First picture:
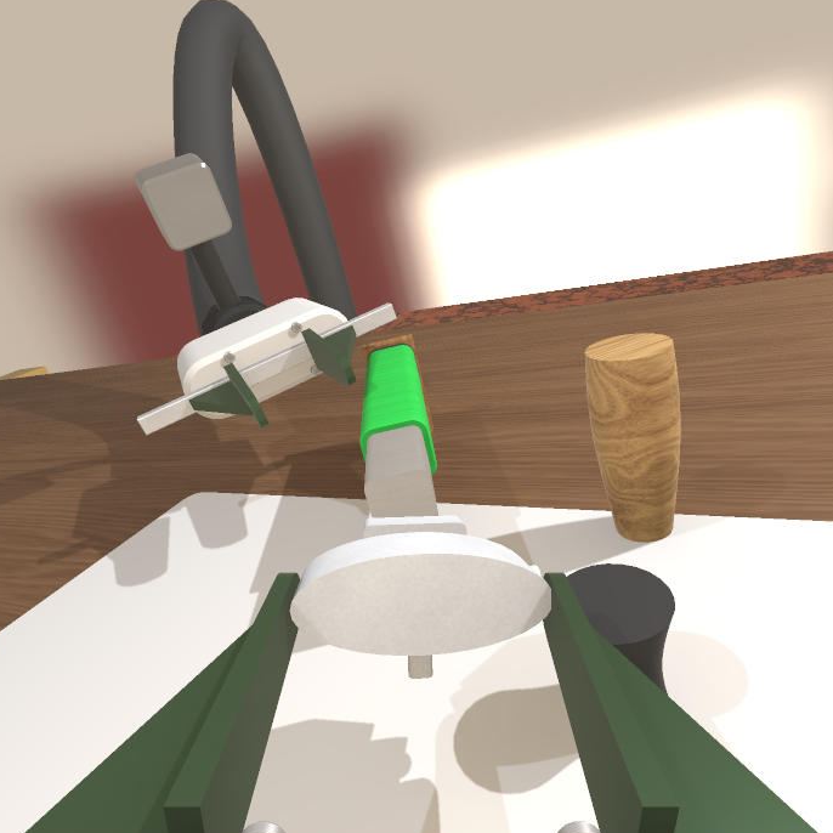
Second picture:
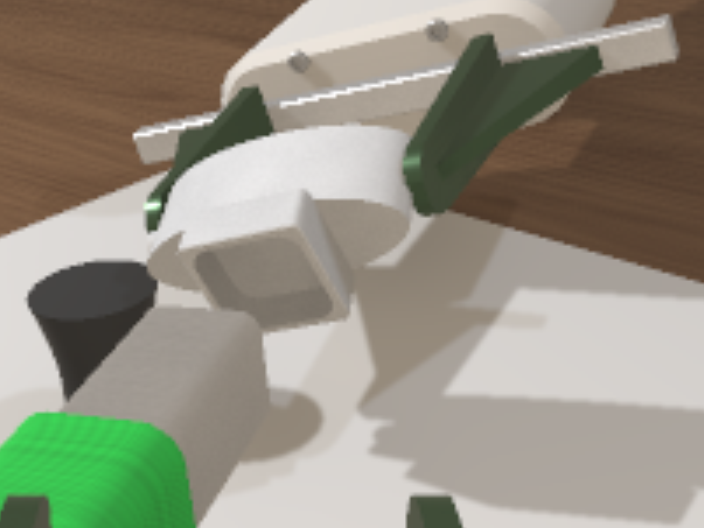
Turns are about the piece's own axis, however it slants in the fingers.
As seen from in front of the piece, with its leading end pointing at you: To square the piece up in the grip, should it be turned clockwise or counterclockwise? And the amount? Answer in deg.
counterclockwise, 1°
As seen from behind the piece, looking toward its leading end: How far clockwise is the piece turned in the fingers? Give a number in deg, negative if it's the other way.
-1
